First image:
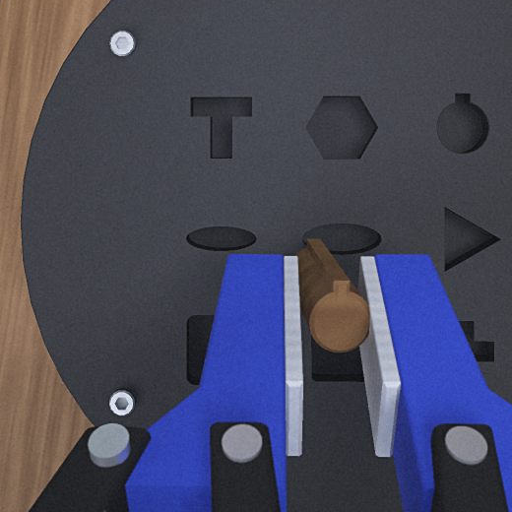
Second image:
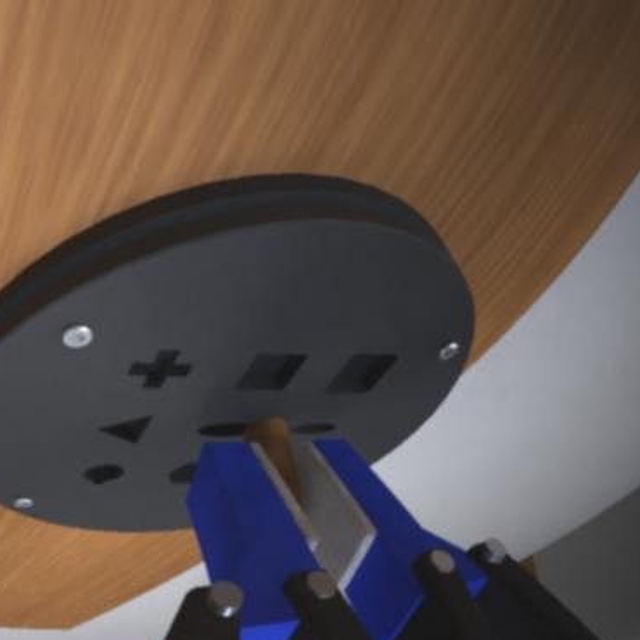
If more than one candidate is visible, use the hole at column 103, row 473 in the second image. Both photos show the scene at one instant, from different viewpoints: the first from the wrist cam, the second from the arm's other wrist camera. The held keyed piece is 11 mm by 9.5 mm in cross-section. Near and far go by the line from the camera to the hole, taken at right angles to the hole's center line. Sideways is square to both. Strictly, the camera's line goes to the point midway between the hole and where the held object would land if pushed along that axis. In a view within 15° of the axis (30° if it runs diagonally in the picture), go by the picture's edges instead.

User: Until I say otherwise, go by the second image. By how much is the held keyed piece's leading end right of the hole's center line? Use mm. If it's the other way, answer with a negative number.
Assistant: 37.3
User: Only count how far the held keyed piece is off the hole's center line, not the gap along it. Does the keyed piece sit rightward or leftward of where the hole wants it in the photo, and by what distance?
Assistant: Rightward, 37.3 mm
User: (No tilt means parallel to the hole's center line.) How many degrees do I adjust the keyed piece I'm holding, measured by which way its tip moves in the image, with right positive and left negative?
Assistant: -4°
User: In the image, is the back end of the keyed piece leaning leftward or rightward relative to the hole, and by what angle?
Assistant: Leftward, 4°
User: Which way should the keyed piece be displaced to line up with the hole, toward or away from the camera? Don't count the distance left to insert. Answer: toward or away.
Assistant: away
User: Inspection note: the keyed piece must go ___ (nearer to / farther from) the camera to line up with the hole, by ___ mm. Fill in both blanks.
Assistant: Farther from, 12.3 mm
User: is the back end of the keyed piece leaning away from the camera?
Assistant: no
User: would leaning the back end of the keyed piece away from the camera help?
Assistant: yes
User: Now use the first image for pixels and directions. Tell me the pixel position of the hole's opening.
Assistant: (463, 127)
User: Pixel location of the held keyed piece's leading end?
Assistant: (312, 271)
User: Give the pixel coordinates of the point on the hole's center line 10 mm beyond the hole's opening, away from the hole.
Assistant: (479, 126)
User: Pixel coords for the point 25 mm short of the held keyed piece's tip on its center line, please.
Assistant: (340, 321)
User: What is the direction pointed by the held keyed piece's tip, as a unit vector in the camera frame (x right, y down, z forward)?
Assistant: [-0.10, -0.10, 0.99]
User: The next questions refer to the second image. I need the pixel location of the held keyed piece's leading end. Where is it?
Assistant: (264, 429)
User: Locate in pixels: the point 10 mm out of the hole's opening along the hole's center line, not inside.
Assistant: (106, 513)
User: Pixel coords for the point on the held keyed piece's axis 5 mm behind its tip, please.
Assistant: (268, 449)
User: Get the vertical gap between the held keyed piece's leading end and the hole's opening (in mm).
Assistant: 2.9 mm
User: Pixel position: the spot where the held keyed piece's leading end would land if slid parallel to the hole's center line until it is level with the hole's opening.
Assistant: (261, 416)
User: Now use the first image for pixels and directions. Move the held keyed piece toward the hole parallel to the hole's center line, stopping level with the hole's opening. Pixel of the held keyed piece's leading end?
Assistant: (311, 267)
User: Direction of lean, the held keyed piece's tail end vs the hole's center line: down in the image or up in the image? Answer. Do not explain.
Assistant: down
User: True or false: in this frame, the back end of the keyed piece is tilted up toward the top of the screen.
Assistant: False
